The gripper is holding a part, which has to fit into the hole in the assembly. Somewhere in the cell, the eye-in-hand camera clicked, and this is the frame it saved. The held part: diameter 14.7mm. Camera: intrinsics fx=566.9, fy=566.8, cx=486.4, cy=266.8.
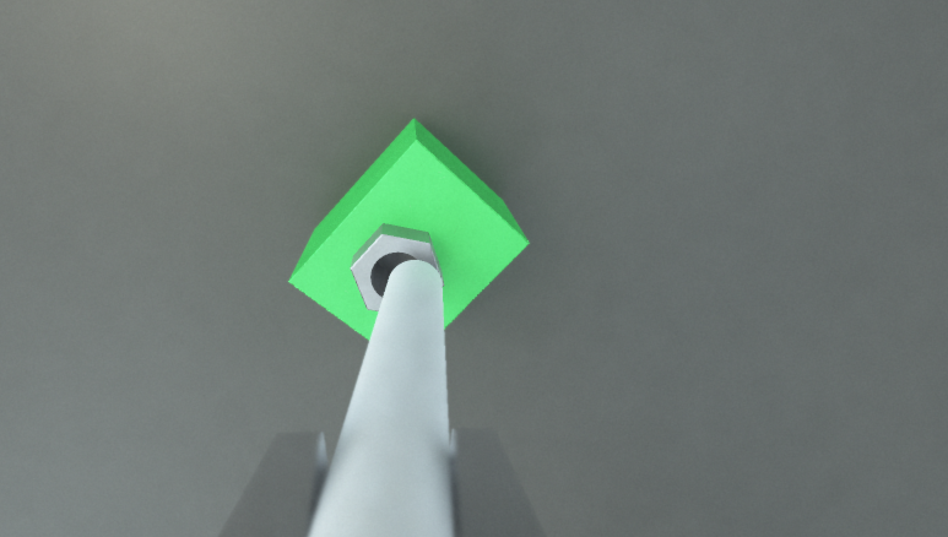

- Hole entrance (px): (397, 277)
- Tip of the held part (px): (415, 286)
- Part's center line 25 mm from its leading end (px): (411, 316)
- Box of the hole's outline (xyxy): [370, 252, 424, 301]
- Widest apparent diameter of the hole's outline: 54 px
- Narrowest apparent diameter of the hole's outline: 49 px
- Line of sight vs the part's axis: 16 deg
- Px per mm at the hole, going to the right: 3.7
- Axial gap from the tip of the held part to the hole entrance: 4.8 mm
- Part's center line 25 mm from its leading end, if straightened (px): (416, 328)
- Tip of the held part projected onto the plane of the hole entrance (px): (414, 279)
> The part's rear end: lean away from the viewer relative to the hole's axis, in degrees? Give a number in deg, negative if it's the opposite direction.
-7
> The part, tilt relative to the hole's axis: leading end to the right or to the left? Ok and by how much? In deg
Right, 3 deg
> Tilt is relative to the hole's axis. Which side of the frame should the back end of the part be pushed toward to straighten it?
Right
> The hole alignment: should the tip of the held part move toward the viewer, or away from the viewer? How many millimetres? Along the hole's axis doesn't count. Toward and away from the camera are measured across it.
Toward, 0.6 mm
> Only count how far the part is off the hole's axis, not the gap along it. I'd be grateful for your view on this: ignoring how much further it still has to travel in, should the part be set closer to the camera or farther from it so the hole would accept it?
closer
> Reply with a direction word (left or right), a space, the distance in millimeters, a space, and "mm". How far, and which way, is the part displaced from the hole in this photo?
right 4.7 mm
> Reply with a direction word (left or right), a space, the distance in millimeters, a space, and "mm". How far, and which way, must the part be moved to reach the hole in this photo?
left 4.7 mm
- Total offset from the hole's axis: 4.7 mm
